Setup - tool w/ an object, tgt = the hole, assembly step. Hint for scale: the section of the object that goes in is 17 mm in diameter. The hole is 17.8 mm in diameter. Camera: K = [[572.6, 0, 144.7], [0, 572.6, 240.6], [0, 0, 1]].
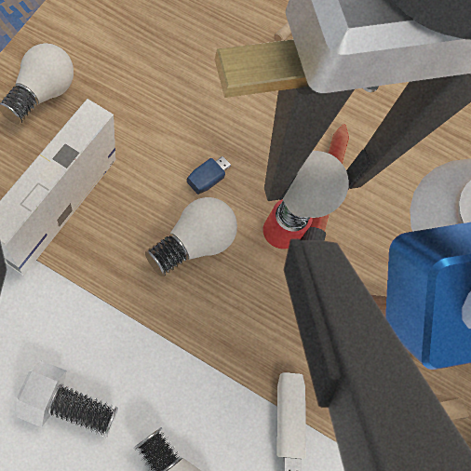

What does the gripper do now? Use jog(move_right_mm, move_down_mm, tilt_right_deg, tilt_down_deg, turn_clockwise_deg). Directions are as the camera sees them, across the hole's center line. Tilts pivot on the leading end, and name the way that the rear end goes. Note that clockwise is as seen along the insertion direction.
jog(0.0, 0.1, 0, 0, 0)
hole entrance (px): [292, 215]
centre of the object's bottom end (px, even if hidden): [292, 214]
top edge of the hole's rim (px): [290, 200]
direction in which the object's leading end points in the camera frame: [-0.02, 0.35, 0.94]
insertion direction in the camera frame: [-0.02, 0.35, 0.94]
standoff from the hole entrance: 1.1 mm
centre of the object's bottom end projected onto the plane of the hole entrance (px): [292, 215]
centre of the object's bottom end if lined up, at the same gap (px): [292, 214]
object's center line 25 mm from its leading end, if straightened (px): [306, 194]
